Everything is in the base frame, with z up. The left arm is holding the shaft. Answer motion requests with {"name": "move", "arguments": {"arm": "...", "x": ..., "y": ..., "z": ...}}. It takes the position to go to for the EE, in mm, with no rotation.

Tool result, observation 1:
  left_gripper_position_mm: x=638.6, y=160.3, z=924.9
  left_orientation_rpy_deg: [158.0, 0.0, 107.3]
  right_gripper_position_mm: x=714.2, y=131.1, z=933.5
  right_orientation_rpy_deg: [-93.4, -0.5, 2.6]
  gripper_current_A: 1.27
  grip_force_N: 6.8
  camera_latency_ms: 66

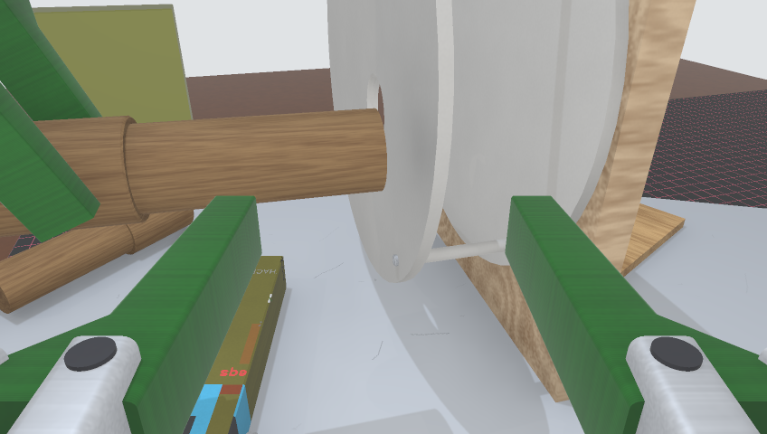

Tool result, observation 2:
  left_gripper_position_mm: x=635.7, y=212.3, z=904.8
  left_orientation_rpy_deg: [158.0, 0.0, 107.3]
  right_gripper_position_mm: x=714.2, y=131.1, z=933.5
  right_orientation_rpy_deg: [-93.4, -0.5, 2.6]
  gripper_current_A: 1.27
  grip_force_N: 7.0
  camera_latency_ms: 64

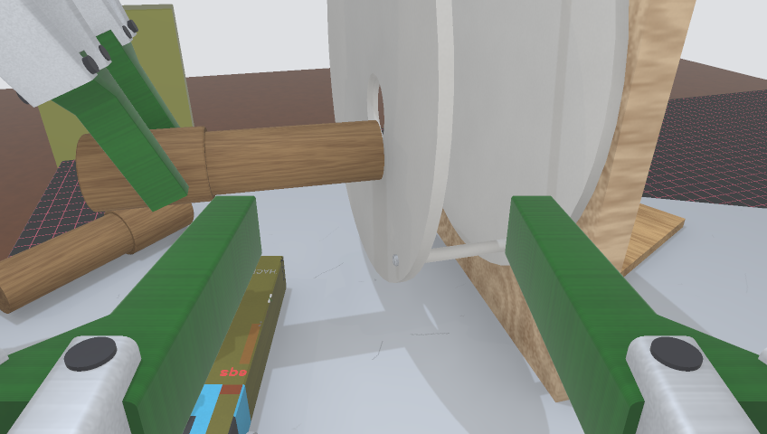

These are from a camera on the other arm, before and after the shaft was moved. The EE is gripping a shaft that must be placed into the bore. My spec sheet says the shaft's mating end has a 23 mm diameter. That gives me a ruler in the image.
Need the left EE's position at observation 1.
x=638.6, y=160.3, z=924.9
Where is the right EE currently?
x=714.2, y=131.1, z=933.5
